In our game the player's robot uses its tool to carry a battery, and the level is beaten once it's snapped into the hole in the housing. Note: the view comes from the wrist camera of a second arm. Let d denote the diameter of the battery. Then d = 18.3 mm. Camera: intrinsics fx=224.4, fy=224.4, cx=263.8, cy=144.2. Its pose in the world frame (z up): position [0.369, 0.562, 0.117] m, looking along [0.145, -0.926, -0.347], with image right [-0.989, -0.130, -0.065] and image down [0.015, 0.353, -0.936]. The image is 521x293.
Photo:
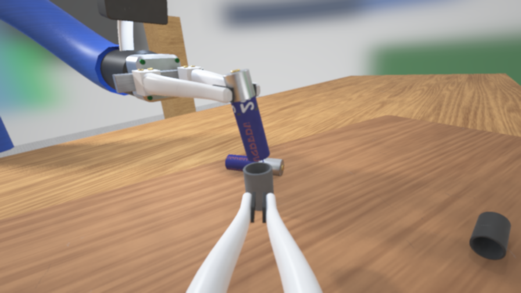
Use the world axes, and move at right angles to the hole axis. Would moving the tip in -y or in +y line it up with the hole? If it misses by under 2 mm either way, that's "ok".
-y
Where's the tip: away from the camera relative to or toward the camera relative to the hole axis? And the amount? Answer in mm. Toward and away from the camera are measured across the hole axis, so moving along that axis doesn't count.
Toward, 7 mm
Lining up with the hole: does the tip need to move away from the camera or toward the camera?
Away
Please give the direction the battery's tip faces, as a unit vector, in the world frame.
[-0.16, -0.08, -0.98]
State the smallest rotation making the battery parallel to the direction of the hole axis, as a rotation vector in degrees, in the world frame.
[5, -9, 0]
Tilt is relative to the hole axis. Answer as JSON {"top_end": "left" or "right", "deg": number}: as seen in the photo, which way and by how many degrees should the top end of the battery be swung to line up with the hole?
{"top_end": "right", "deg": 10}
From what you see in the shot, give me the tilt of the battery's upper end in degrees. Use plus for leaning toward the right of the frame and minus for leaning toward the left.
-10°
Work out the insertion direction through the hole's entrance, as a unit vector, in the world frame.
[0.00, 0.00, -1.00]
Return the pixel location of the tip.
(258, 156)
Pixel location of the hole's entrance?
(257, 168)
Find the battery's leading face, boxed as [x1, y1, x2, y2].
[247, 150, 270, 162]
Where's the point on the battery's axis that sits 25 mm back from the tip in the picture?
(250, 126)
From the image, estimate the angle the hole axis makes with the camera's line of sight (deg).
64 deg
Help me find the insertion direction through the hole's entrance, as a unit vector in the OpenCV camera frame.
[0.06, 0.94, 0.35]
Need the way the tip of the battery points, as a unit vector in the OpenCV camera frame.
[0.23, 0.89, 0.39]
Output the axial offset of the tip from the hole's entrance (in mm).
13 mm
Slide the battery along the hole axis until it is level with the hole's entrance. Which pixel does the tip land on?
(260, 171)
